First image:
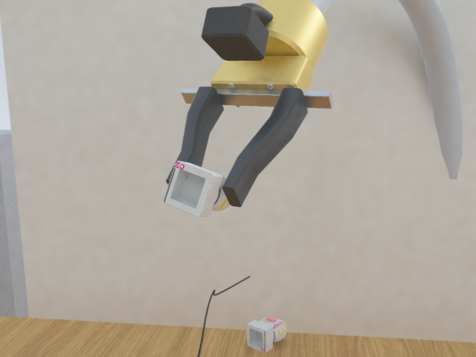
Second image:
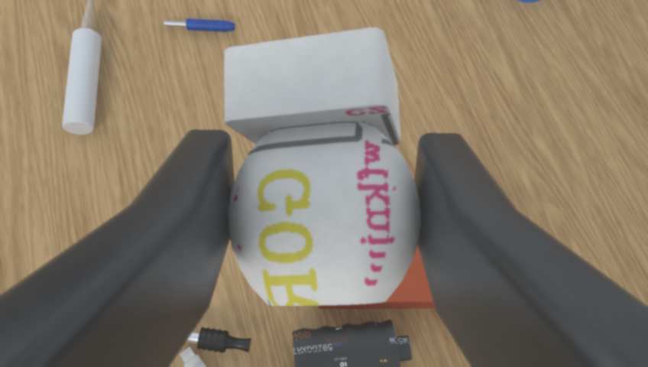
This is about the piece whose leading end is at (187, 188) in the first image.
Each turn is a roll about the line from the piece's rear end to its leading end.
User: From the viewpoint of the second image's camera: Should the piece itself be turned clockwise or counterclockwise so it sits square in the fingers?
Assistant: clockwise
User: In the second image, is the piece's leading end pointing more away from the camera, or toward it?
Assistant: away
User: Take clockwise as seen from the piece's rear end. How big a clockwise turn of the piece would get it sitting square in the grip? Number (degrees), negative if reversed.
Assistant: +13
